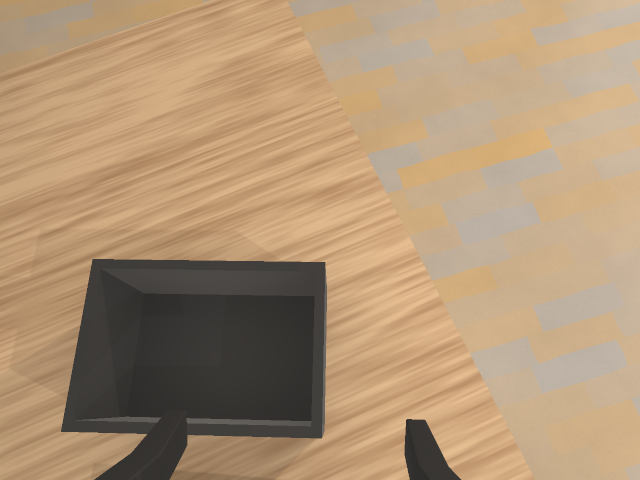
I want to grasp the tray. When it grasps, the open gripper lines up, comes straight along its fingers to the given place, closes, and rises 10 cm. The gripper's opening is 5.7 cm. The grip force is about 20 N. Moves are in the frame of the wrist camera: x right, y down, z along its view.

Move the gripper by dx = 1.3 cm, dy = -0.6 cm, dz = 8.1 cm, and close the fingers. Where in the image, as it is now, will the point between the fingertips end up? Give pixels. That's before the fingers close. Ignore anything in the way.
(335, 342)

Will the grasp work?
Yes
